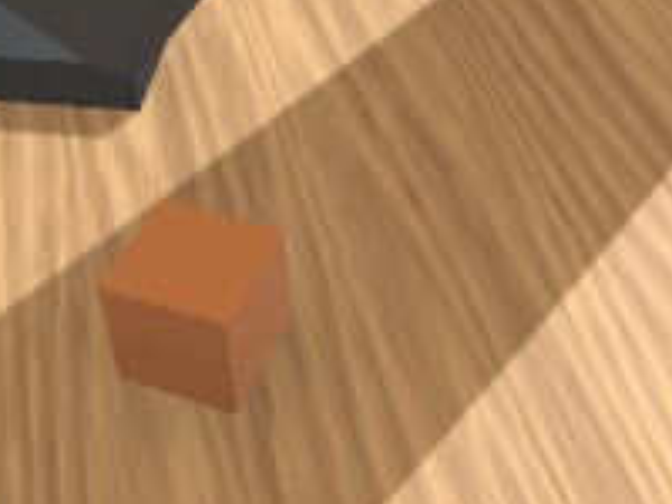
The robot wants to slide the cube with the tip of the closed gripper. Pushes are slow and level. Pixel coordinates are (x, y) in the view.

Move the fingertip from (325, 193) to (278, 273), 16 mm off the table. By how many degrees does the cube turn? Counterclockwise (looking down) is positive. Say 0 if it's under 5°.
-29

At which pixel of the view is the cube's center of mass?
(199, 305)

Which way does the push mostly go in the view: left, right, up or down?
down
